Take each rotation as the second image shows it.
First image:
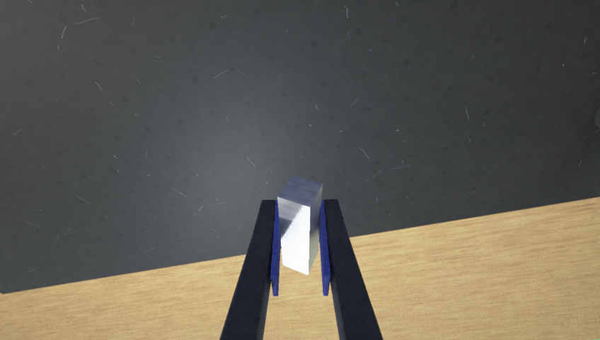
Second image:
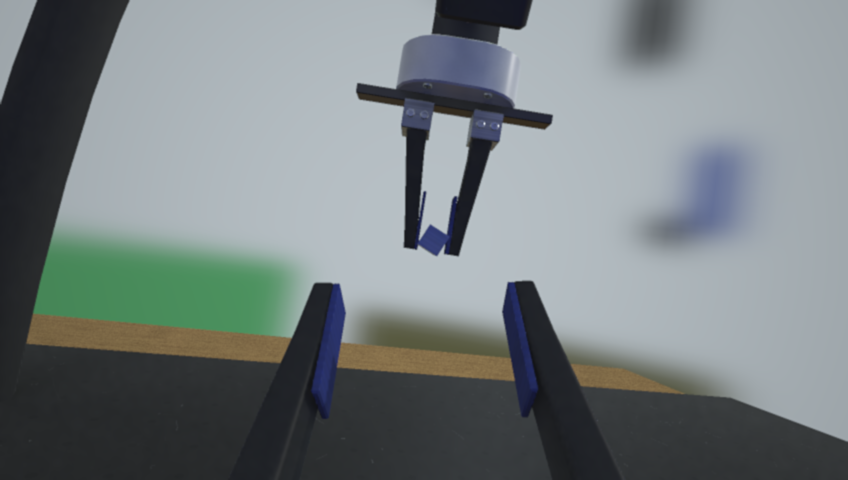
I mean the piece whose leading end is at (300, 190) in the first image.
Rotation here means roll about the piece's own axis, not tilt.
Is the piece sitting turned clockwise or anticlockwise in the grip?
clockwise

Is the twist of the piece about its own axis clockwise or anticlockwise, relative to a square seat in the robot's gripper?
clockwise

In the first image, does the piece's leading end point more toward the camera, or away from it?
toward
